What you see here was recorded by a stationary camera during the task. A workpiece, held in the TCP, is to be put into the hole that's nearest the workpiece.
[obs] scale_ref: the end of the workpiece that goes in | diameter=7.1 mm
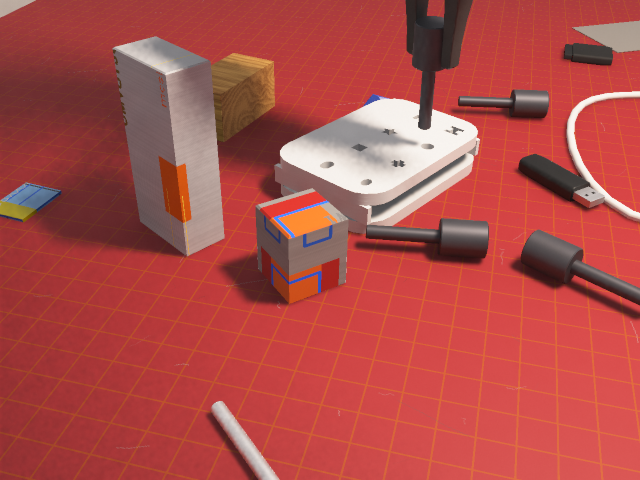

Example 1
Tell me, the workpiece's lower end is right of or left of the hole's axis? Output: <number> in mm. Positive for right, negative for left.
-3

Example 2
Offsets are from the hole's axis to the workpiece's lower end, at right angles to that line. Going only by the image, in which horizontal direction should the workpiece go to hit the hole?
Rightward

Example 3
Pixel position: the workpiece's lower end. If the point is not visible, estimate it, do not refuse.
[424, 127]

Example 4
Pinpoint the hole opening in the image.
[427, 146]

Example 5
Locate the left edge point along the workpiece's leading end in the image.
[418, 126]

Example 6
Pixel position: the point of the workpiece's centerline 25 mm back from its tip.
[427, 85]

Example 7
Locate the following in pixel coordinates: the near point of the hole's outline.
[427, 149]

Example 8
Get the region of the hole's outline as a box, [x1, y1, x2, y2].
[420, 143, 434, 149]

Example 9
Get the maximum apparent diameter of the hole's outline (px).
14

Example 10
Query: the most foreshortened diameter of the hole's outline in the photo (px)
6

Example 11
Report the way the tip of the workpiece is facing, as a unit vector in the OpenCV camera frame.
[0.01, 0.80, 0.60]

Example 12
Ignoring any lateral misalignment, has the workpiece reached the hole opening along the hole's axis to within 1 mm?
No

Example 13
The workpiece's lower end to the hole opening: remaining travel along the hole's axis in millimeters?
11 mm

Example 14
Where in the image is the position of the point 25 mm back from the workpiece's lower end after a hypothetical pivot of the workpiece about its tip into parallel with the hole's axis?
[428, 84]

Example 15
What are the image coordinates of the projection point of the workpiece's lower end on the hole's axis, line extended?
[429, 127]

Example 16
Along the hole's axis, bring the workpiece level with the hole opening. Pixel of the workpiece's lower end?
[422, 145]
